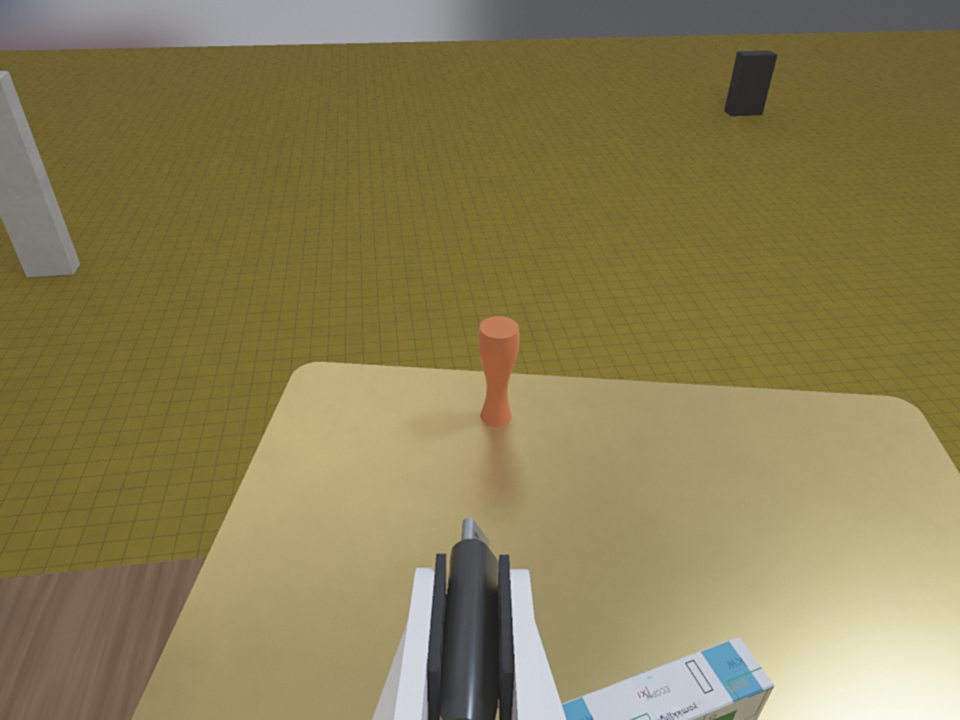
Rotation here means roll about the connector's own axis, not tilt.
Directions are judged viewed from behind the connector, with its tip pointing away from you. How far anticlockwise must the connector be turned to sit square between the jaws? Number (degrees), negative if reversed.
-30.8

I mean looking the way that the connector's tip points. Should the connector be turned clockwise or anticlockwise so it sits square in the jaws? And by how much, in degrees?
clockwise, 30.8 deg

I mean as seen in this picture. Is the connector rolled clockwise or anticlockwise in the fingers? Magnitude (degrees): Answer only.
anticlockwise, 30.8 deg
